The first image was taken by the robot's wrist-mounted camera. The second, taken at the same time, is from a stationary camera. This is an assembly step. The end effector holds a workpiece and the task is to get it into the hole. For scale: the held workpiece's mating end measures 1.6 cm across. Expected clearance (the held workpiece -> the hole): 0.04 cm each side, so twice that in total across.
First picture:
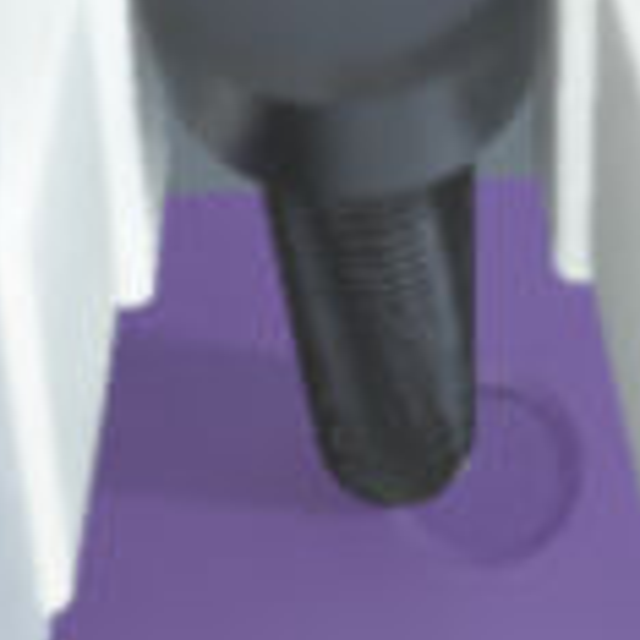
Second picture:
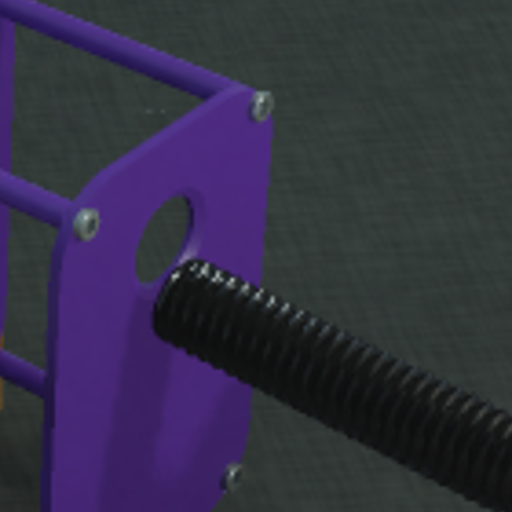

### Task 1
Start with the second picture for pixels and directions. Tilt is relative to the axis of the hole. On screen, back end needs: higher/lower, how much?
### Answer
Higher, 2°

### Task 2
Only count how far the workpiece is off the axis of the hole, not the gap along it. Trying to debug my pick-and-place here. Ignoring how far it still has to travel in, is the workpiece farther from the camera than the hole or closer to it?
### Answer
Farther

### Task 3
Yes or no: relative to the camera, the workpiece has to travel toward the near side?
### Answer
Yes

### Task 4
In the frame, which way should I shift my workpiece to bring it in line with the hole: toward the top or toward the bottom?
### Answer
top

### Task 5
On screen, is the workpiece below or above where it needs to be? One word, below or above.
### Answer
below
